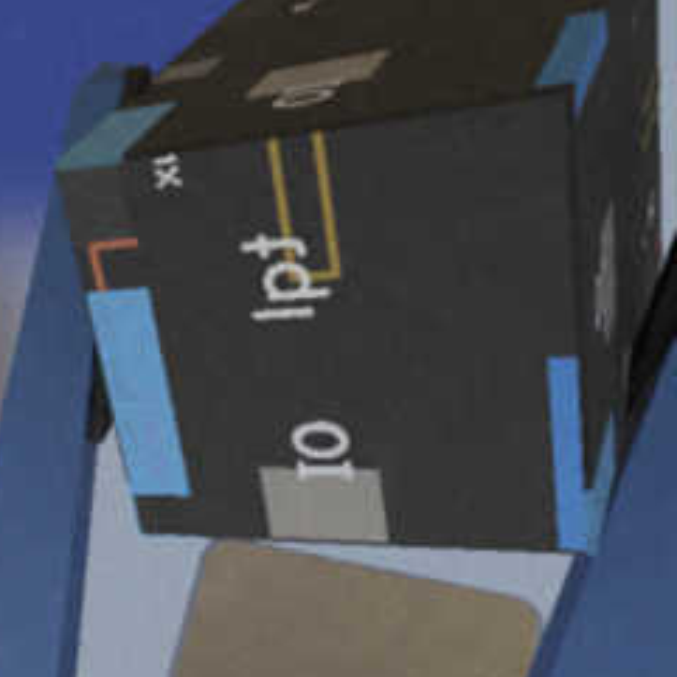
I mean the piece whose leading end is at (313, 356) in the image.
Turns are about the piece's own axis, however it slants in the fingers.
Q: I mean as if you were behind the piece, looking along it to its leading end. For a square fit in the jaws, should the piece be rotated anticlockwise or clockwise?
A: Anticlockwise

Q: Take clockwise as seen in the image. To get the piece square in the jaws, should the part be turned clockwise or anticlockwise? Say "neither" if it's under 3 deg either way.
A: Clockwise

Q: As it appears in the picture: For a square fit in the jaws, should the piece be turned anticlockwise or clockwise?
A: Clockwise

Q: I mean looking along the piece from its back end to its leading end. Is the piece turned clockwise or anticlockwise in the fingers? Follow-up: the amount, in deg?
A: 17 deg clockwise
